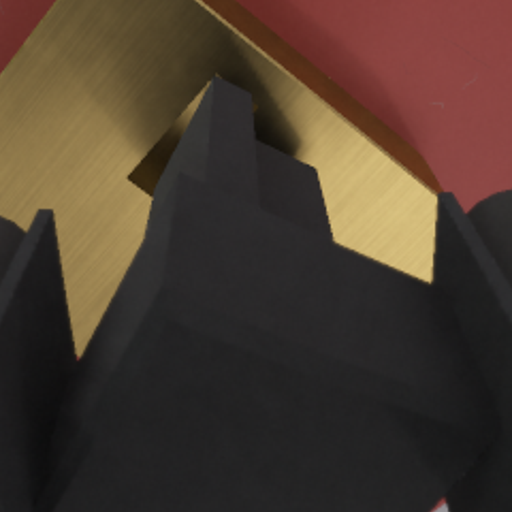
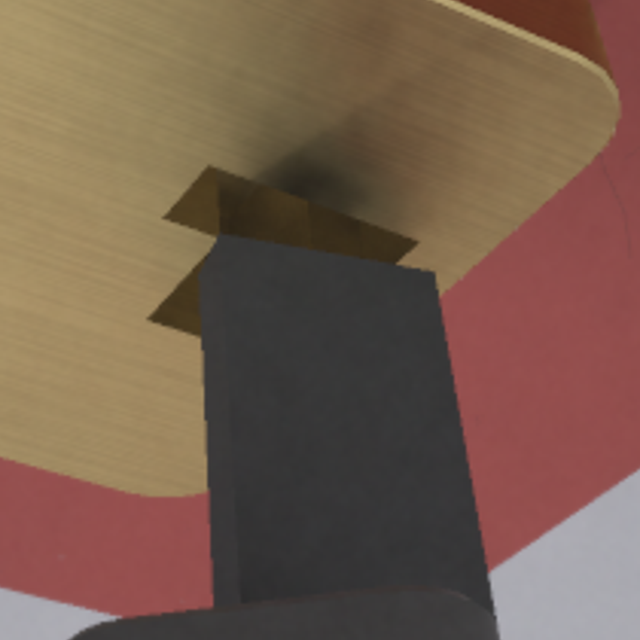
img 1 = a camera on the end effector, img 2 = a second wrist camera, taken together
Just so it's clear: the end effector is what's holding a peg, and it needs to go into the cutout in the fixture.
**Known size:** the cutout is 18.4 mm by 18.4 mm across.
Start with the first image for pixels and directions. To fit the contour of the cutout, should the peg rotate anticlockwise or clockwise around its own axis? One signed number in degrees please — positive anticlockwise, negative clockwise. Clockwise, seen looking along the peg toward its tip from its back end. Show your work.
Across its tip, its midline runs from (183, 133) to (303, 189)
Matched to the cutout, that would run from (191, 121) to (295, 201)
So it's rolled about 13° anticlockwise
Answer: -13
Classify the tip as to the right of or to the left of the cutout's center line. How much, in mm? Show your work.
Tip at (244, 162), cutout at (226, 170)
Gap along the axis ≈ 3.0 mm
Pushed straight in, it lands at (244, 153)
Its miss has a component of 17.8 px to the right
Scale that way ≈ 7.89 px/mm
Offset = 17.8 / 7.89 = 2.3 mm
Answer: right, 2.3 mm
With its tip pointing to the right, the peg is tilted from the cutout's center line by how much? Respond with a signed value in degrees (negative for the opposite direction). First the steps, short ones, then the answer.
Tip at (244, 162)
50 mm back along its center line: (253, 453)
If it were straight, that would be at (253, 453)
The difference has a component of 0.0 px to the left
At about 15.24 px/mm, that's 0.0 / 15.24 = 0.0 mm
Its back end leans asin(0.0 / 50) = 0° that way
Answer: 0
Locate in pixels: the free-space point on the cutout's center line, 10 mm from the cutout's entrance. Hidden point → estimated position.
(225, 205)
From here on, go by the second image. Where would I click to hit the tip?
(289, 318)
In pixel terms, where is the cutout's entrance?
(251, 272)
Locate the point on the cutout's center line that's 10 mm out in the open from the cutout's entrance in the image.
(259, 383)
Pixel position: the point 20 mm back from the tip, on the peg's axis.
(312, 563)
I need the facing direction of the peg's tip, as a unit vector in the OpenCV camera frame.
[0.00, -0.70, 0.71]
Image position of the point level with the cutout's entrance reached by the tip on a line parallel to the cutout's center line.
(286, 286)
